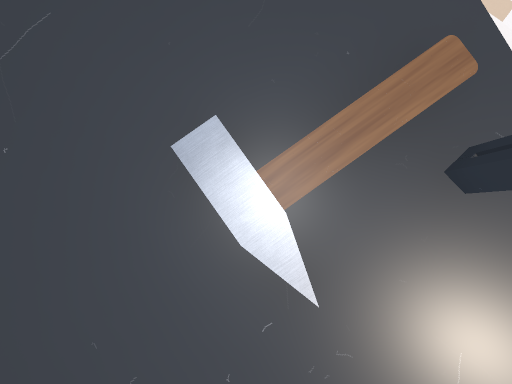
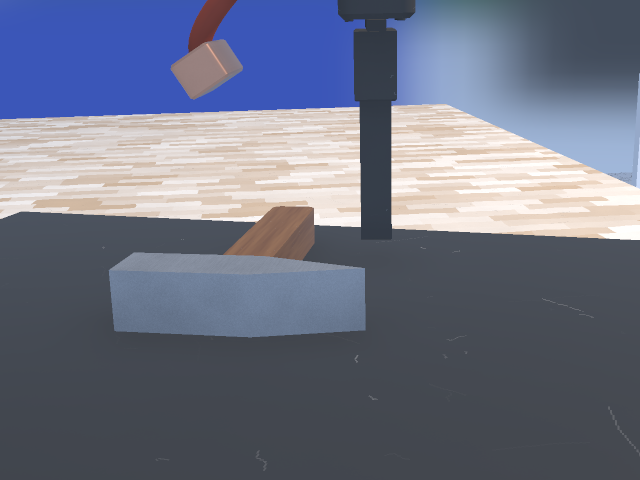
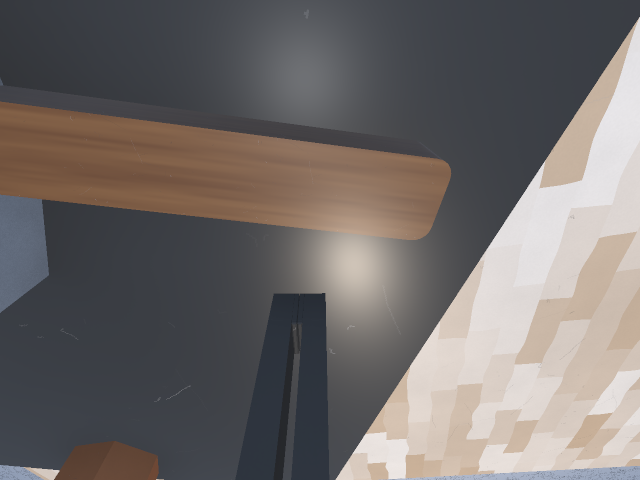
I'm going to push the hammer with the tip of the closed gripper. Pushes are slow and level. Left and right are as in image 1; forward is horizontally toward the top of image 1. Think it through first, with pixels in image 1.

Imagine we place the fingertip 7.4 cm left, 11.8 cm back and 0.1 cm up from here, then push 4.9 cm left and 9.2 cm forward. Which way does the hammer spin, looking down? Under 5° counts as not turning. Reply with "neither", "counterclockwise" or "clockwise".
Center of mass: (252, 195)
Path: (348, 368) to (266, 212)
Looking along the push, its line passes 0.2 cm right of the center of mass.
That leaves almost no lever to turn it.
Answer: neither
